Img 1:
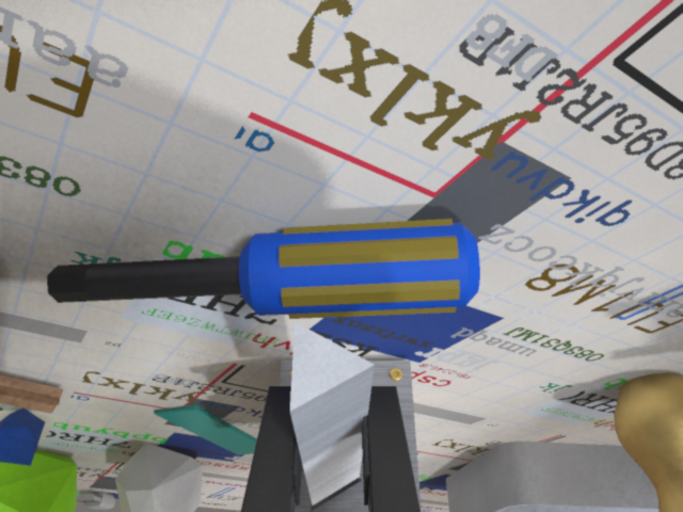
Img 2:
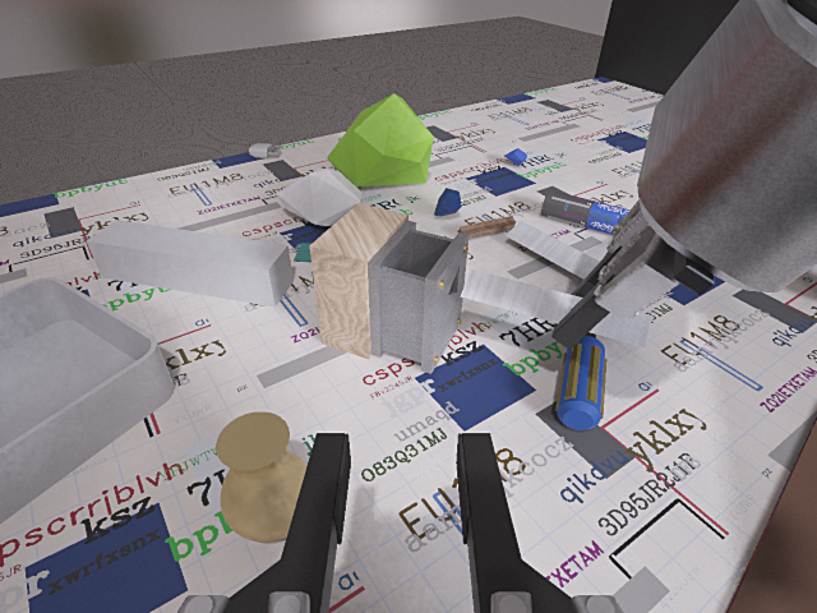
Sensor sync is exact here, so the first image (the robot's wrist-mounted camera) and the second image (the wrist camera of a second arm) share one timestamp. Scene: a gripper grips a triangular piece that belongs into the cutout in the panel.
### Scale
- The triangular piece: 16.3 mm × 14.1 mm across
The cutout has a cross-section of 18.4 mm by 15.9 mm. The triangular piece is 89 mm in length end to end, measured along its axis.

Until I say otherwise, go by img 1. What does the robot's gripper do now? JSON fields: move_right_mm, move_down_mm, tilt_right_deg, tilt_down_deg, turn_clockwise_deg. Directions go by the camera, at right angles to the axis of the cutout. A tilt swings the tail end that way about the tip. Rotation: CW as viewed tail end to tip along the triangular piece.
{"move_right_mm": -0.1, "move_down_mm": -0.3, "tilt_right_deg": 0, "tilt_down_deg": 0, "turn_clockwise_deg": 0}
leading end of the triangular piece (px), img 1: (328, 476)
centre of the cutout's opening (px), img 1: (328, 480)
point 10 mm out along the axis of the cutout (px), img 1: (328, 472)
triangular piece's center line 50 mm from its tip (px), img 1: (324, 429)
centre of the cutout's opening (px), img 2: (455, 284)
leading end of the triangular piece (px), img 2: (466, 286)
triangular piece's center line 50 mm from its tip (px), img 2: (563, 312)
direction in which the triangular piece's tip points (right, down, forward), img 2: [-0.91, -0.27, 0.30]
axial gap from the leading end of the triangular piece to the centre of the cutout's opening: 6.3 mm
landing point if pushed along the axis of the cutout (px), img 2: (455, 283)
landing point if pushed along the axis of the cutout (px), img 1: (328, 481)
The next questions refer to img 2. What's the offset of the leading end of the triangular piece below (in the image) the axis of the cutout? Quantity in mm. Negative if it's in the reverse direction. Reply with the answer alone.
-0.2
